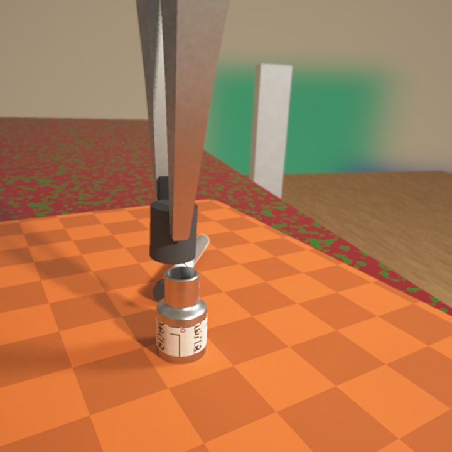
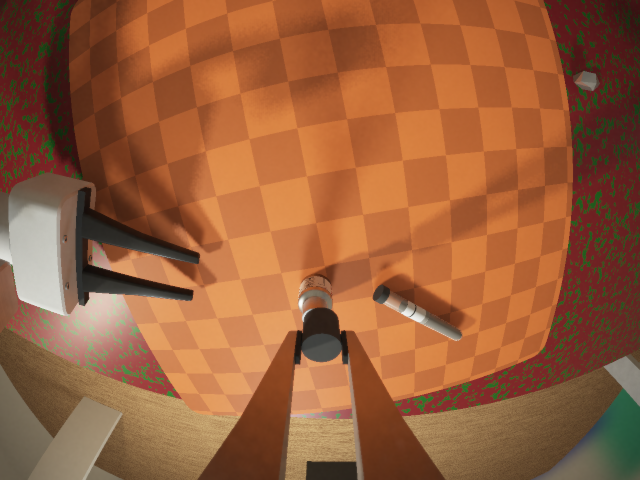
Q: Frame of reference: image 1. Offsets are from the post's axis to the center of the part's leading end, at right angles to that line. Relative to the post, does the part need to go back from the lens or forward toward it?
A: Forward toward the lens, 3 mm.

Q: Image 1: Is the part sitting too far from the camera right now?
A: Yes

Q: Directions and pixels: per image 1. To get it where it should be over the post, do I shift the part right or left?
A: right

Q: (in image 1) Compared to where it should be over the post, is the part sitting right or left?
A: left

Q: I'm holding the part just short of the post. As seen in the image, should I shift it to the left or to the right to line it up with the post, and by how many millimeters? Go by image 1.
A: To the right, 4 mm
